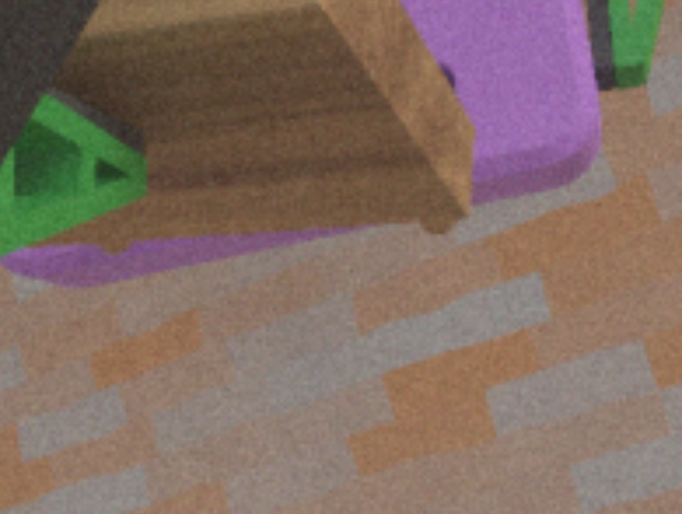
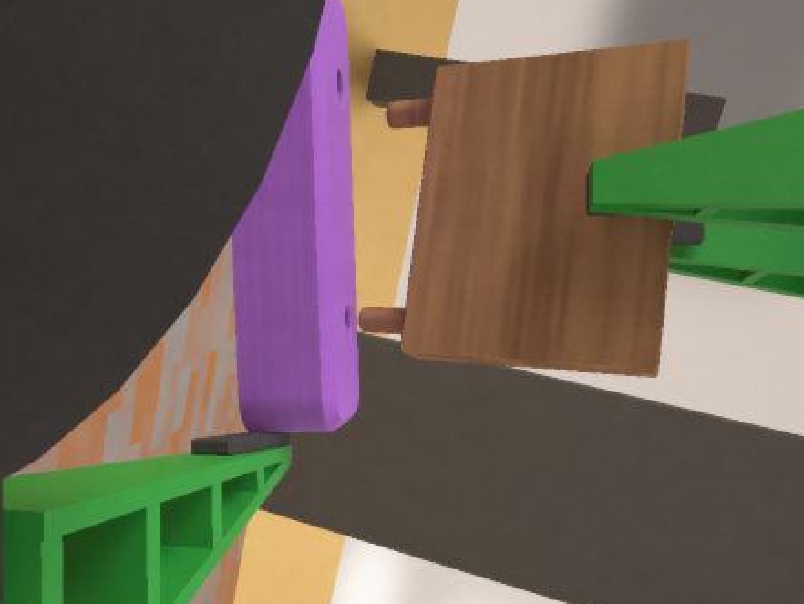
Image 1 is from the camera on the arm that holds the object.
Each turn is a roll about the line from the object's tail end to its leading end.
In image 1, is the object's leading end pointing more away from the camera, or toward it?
Away
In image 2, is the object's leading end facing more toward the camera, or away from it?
Away
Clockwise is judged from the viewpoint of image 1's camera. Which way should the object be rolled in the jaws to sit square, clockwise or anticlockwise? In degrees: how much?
0.7° clockwise
